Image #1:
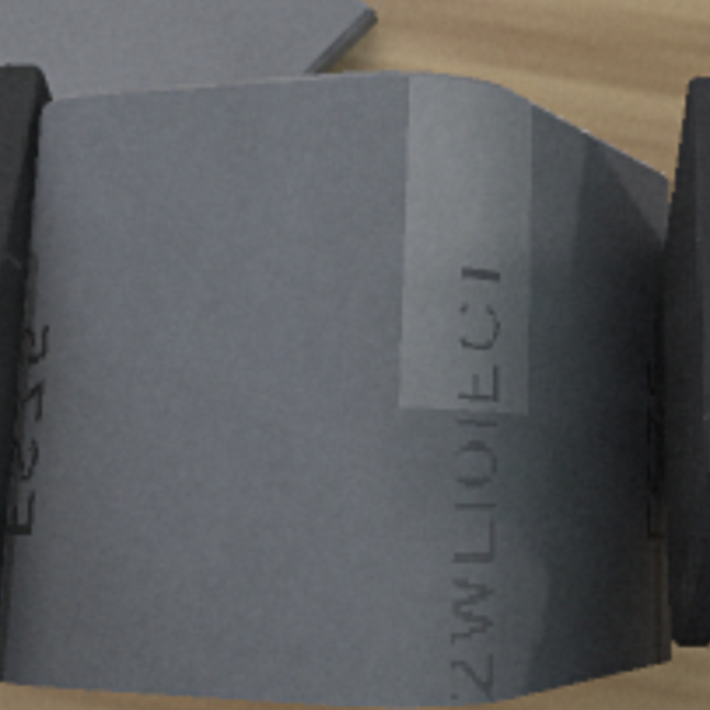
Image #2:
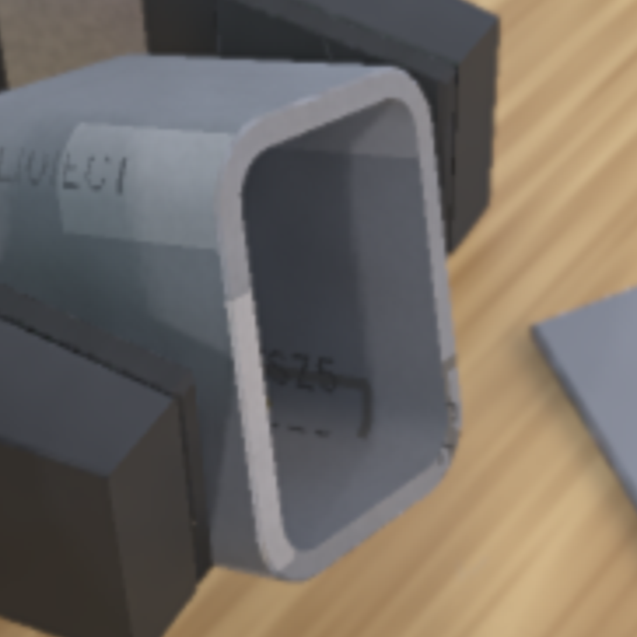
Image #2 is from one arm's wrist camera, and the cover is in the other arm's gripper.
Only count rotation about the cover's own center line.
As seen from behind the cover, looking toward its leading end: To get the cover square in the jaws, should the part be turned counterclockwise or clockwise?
Clockwise
